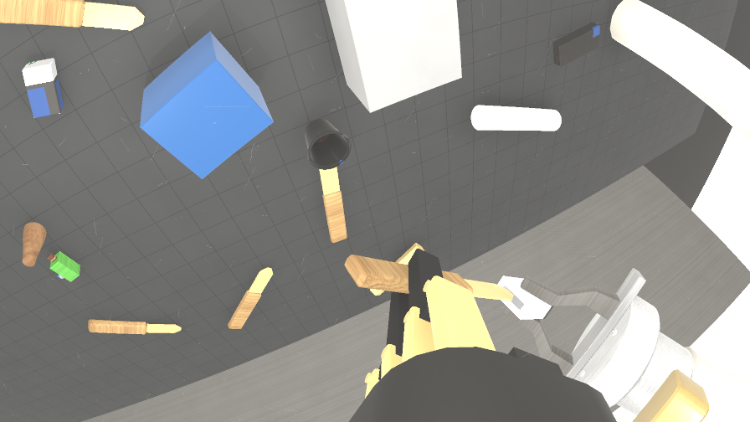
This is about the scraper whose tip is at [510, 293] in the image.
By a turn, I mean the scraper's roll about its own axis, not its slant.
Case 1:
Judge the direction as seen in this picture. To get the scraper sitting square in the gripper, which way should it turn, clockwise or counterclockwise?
clockwise

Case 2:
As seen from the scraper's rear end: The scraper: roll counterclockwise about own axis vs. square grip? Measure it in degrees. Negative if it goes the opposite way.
4
